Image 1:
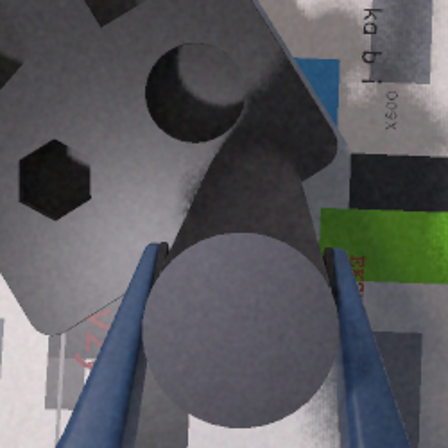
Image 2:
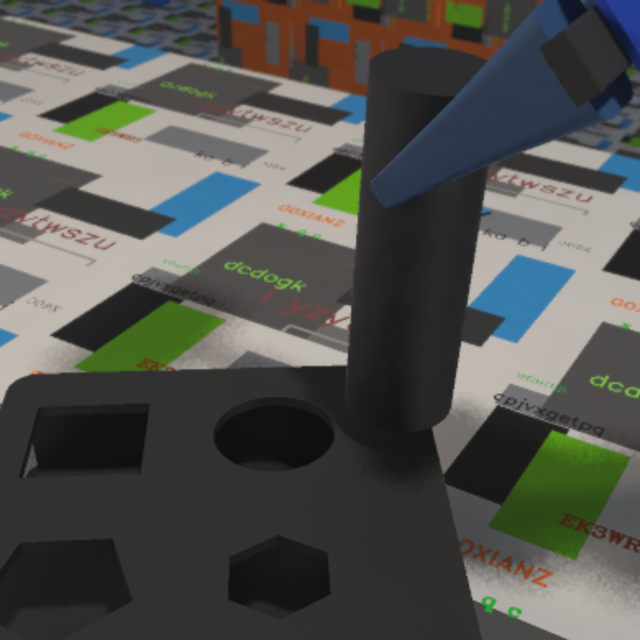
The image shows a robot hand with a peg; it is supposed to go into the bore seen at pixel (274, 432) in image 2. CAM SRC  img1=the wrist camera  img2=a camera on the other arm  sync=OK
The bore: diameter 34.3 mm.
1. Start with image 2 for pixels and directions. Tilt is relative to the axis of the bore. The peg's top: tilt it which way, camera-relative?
Away from the camera.
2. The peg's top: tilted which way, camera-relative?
Toward the camera.
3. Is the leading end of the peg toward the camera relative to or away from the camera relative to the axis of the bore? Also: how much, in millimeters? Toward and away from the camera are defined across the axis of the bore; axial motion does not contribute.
Away, 4.2 mm
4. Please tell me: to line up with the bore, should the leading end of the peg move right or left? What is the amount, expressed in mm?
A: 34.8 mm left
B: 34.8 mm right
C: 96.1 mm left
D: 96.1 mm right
A
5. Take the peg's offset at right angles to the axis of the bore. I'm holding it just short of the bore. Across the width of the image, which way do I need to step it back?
To the left.
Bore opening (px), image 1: (195, 92)
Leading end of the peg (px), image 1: (253, 183)
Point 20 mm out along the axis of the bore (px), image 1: (188, 94)
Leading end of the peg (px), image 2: (398, 397)
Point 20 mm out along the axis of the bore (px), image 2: (272, 374)
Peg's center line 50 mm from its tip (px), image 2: (416, 242)
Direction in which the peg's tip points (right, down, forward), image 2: [-0.08, 0.79, 0.61]
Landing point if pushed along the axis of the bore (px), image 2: (396, 425)
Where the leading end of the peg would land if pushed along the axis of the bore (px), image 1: (253, 178)
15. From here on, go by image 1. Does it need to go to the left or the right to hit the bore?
left
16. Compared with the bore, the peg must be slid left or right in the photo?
Left
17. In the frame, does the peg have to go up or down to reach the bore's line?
It has to go up in the frame.
